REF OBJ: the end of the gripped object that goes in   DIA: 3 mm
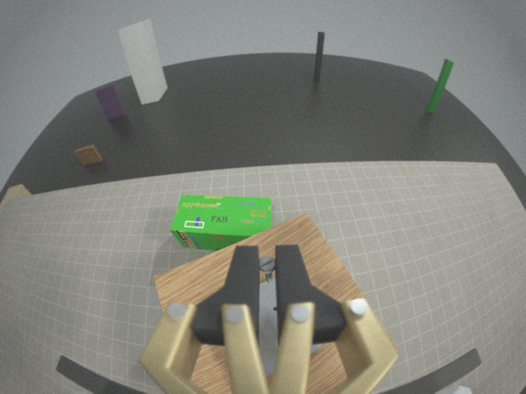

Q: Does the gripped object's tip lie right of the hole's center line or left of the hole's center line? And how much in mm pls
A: Left, 4 mm
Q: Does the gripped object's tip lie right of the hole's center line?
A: No
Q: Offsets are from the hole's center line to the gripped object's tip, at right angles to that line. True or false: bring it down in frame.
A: True
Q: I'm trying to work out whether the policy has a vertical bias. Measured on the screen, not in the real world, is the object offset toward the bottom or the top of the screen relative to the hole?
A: Top
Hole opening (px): (275, 308)
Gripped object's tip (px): (269, 279)
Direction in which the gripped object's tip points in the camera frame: [0.08, 0.61, 0.79]
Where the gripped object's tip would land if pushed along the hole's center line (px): (269, 305)
